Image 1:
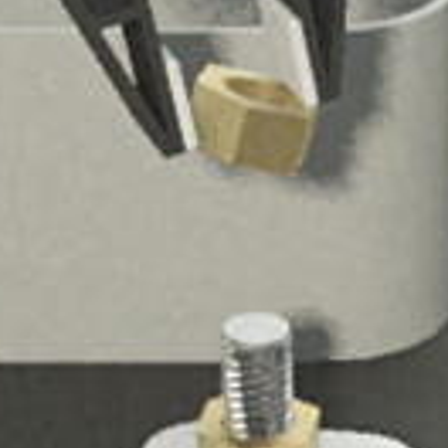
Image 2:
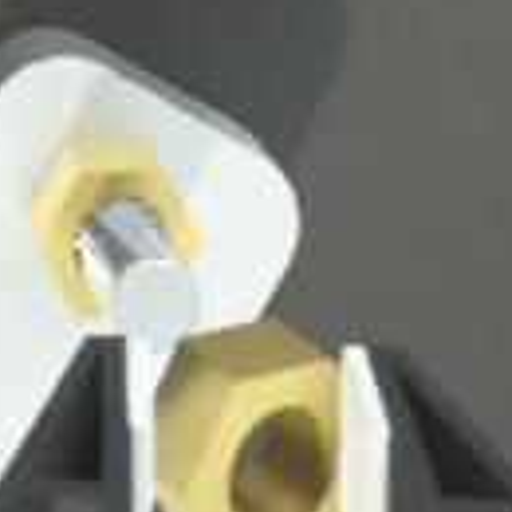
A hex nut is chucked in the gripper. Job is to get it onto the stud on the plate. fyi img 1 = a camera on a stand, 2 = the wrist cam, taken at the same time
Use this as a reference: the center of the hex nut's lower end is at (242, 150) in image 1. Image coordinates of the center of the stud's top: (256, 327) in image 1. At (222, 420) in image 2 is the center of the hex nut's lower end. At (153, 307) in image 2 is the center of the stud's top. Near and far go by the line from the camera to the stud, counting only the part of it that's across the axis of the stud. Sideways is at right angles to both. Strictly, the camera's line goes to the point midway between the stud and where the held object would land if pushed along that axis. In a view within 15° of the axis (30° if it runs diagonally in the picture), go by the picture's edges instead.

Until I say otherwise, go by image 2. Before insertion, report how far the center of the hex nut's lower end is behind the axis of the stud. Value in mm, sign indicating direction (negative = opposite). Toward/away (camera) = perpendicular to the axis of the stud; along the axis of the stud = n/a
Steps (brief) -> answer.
Image 2: leading end at (222, 420), stud at (153, 307)
Image 1: leading end at (242, 150), stud at (256, 327)
Let g be the gap along the axis, d the offset away from image 2's camera, and s the offset to the right in image 2
s ≈ 1.0 mm
In image 2 it looks 12.2 mm out along the axis: 0.48 g + 0.88 d = 12.2
In image 1 it looks 28.8 mm out along the axis: 0.89 g - 0.31 d + 0.33 s = 28.8
Solving: g = 30.9 mm, d = -3.0 mm
Final answer: -3.0

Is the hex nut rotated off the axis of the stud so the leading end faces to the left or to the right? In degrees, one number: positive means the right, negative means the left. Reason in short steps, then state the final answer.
Leading end at (222, 420)
10 mm back along its center line: (281, 470)
If it were straight, that would be at (252, 477)
The difference has a component of 29.6 px to the right
At about 10.62 px/mm, that's 29.6 / 10.62 = 2.8 mm
Its tail end leans asin(2.8 / 10) = 16° that way, so its leading end points to the left
Final answer: -16
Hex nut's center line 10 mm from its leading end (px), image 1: (259, 92)
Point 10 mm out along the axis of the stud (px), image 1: (254, 273)
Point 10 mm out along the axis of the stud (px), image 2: (174, 349)
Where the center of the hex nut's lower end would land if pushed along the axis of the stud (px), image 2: (149, 281)
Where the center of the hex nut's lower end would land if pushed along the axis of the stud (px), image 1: (246, 320)

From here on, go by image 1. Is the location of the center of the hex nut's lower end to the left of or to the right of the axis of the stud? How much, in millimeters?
Left, 1.6 mm

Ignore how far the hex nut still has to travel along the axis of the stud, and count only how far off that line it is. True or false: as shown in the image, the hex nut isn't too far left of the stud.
False
